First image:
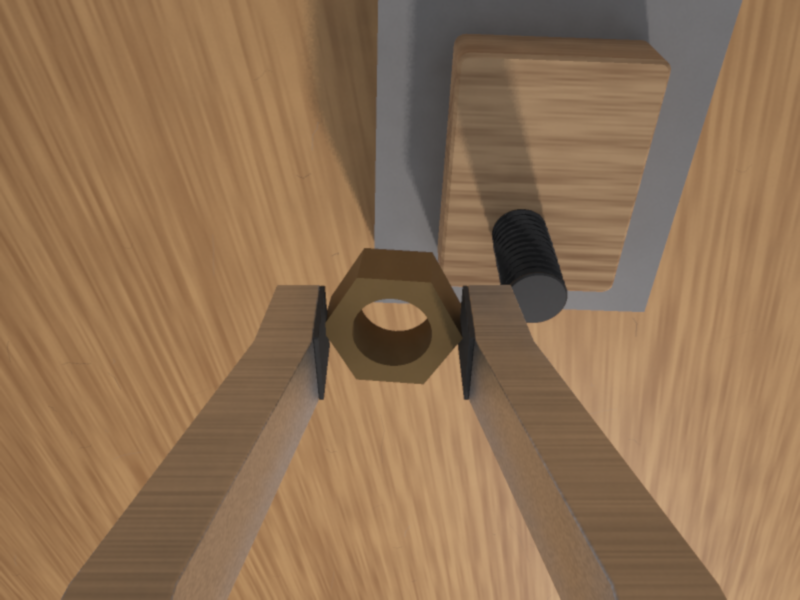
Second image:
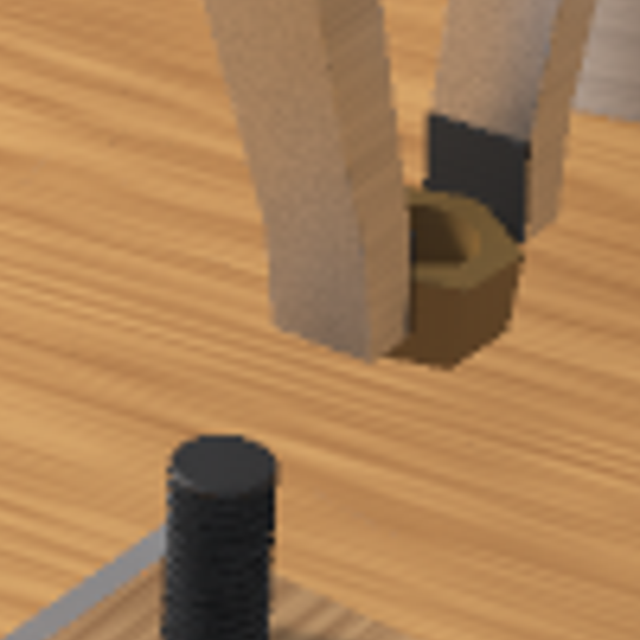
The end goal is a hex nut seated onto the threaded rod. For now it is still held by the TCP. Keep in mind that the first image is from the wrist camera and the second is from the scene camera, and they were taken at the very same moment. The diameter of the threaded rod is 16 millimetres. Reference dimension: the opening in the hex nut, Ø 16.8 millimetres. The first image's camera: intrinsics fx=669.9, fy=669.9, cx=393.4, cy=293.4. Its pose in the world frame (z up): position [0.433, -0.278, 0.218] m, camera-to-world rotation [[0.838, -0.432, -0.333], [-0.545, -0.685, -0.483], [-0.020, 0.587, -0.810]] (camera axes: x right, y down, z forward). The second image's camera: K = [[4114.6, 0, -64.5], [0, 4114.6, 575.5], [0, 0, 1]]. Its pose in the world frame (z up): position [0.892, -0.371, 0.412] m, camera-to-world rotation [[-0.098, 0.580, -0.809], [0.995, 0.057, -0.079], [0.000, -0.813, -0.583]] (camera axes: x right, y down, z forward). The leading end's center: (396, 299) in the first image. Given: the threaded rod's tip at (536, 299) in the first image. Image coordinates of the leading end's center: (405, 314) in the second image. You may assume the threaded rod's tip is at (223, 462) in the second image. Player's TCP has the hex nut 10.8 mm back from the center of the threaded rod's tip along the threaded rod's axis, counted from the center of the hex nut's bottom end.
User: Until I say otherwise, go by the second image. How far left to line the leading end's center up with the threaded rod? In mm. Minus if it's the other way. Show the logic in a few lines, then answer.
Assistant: Leading end at (405, 314), threaded rod at (223, 462)
Gap along the axis ≈ 10.8 mm
Pushed straight on, it lands at (400, 377)
Its miss has a component of 171.5 px right
Scale that way ≈ 6.98 px/mm
Offset = 171.5 / 6.98 = 24.6 mm
=> 24.6
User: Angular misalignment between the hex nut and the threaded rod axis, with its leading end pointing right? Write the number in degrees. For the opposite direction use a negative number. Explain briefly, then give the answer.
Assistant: Leading end at (405, 314)
10 mm back along its center line: (417, 256)
If it were straight, that would be at (410, 255)
The difference has a component of 7.4 px right
At about 7.03 px/mm, that's 7.4 / 7.03 = 1.1 mm
Its rear end leans asin(1.1 / 10) = 6° that way, so its leading end points left
=> -6
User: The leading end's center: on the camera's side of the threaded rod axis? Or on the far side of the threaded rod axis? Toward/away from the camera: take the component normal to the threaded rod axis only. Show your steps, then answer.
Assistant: The second image: leading end at (405, 314), threaded rod at (223, 462)
The first image: leading end at (396, 299), threaded rod at (536, 299)
Let g be the gap along the axis, d the offset away from the second image's camera, and s the offset to the right in the second image
s ≈ 24.6 mm
In the second image it looks 22.5 mm out along the axis: 0.83 g + 0.56 d - 0.01 s = 22.5
In the first image it looks -30.1 mm across the axis (right is positive): -0.97 d - 0.24 s = -30.1
Solving: g = 10.6 mm, d = 24.9 mm
=> far side
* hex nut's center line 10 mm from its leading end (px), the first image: (393, 324)
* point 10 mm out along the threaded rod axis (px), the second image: (226, 403)
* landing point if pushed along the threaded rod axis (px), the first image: (397, 273)
